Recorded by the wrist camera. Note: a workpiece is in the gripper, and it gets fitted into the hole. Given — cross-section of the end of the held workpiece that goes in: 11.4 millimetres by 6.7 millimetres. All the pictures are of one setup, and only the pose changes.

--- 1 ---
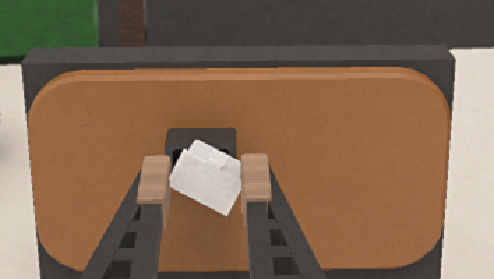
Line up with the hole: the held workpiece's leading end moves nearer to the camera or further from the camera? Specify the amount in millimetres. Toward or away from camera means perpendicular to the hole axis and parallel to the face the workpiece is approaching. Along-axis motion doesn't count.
Further, 0.7 mm
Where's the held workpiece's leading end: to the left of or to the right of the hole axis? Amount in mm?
Right, 2.5 mm
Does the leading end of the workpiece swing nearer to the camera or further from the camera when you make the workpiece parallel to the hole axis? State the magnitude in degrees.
Nearer, 12°
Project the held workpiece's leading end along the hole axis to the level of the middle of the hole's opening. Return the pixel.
(213, 162)

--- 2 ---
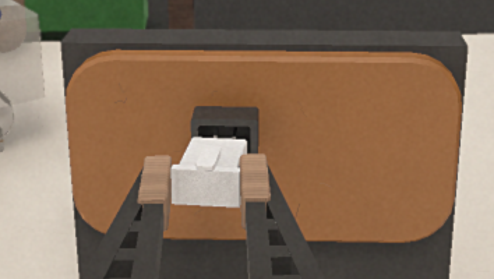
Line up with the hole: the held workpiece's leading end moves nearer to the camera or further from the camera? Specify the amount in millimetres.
Further, 3.8 mm
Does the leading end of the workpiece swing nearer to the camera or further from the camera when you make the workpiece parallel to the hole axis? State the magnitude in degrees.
Nearer, 1°
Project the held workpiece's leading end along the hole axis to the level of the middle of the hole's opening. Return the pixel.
(224, 124)

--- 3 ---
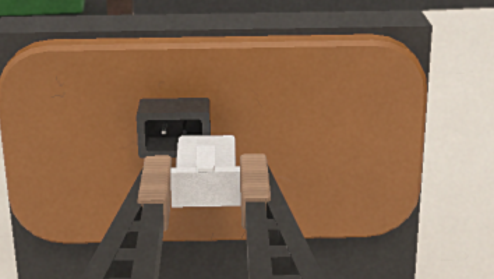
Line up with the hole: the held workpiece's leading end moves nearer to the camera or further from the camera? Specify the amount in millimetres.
Nearer, 2.6 mm
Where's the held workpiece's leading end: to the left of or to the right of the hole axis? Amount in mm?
Right, 7.0 mm
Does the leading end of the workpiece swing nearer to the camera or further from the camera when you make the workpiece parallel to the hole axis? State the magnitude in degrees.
0°
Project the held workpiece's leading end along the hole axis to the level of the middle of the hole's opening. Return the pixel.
(207, 149)

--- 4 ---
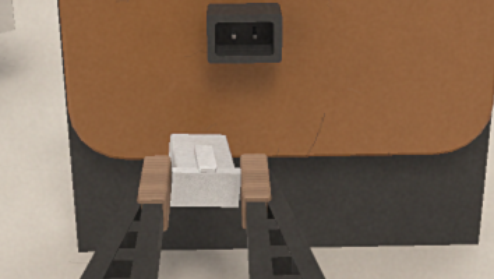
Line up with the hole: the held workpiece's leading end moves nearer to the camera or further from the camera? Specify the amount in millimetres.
Nearer, 23.2 mm
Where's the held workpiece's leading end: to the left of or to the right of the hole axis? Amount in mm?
Left, 9.5 mm
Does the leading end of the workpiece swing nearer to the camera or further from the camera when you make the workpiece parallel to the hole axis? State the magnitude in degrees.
Further, 2°
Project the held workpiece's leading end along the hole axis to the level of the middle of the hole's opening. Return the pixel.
(197, 146)

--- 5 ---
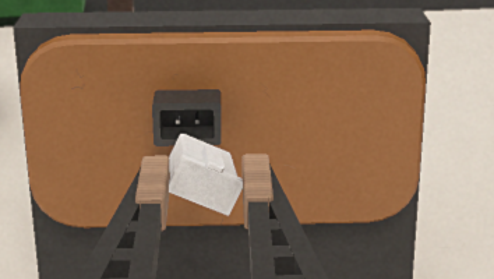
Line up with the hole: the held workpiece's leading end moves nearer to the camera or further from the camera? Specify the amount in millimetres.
Nearer, 1.7 mm
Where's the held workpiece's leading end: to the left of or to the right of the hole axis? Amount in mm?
Right, 3.0 mm
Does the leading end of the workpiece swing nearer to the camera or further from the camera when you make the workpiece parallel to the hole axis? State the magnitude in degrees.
Nearer, 7°
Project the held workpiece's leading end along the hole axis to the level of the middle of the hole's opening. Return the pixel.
(200, 132)

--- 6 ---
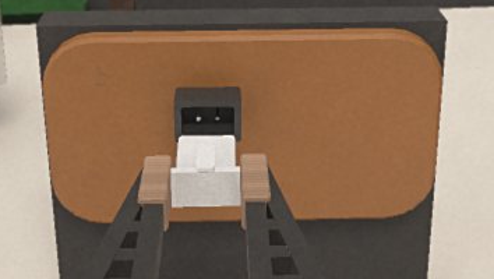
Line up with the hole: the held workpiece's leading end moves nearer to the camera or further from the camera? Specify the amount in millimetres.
0.0 mm
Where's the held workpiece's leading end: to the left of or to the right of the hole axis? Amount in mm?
0.0 mm
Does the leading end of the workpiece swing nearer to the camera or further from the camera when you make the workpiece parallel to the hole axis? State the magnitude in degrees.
0°
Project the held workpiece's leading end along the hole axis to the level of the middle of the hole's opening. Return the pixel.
(207, 121)

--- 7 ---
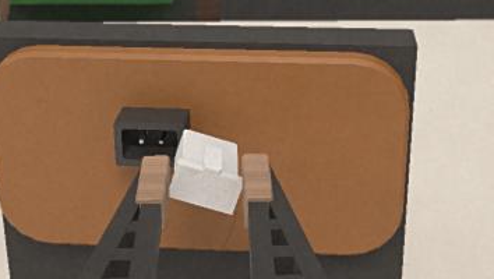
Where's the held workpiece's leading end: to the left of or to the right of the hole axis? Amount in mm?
Right, 11.3 mm
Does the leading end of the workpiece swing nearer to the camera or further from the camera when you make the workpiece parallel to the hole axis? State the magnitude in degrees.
Nearer, 2°
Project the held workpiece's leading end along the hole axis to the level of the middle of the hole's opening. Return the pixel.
(206, 148)
